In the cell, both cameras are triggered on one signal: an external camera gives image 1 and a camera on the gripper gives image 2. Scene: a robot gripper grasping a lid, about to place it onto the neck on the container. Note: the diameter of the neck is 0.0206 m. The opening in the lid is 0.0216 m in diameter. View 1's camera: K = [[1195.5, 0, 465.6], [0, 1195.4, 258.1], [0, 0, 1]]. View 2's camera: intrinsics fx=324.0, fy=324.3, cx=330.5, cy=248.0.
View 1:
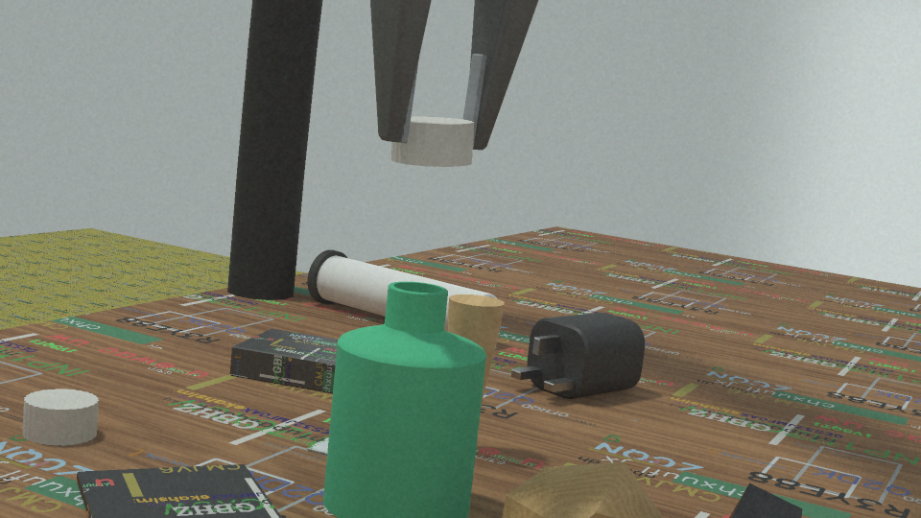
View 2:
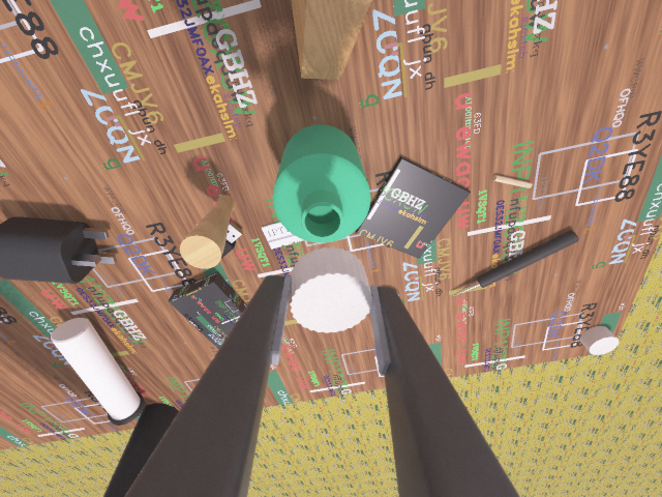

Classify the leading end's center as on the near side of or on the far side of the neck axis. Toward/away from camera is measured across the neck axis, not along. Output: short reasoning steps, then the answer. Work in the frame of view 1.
View 1: leading end at (431, 161), neck at (418, 287)
View 2: leading end at (328, 277), neck at (322, 221)
Let g be the gap along the axis, d the offset away from view 1's camera, and s the offset to the right in view 1
s ≈ 0.2 mm
In view 1 it looks 42.3 mm out along the axis: 0.98 g + 0.19 d = 42.3
In view 2 it looks 1.4 mm across the axis (right is positive): -0.76 d - 0.65 s = 1.4
Solving: g = 43.6 mm, d = -2.0 mm
Answer: Near side
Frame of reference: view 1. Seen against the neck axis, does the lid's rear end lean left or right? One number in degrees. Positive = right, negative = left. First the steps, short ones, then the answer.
Leading end at (431, 161)
10 mm back along its center line: (432, 131)
If it were straight, that would be at (434, 131)
The difference has a component of 1.8 px left
At about 3.01 px/mm, that's 1.8 / 3.01 = 0.6 mm
Its rear end leans asin(0.6 / 10) = 3° that way, so its leading end points right
Answer: -3
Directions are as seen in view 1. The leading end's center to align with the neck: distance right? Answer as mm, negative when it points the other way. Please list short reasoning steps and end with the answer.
Leading end at (431, 161), neck at (418, 287)
Gap along the axis ≈ 43.4 mm
Pushed straight on, it lands at (418, 288)
Its miss has a component of 0.6 px right
Scale that way ≈ 2.94 px/mm
Offset = 0.6 / 2.94 = 0.2 mm
Answer: -0.2
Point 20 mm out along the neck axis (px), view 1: (424, 229)
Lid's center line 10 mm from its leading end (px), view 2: (330, 297)
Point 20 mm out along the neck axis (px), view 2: (323, 245)
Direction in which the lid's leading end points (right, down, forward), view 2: [-0.10, -0.58, 0.81]
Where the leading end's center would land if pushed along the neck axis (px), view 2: (325, 219)
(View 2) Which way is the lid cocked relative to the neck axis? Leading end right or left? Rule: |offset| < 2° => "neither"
Left
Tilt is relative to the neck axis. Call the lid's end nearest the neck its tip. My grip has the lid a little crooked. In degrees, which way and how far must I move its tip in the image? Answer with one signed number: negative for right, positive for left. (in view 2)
-4°
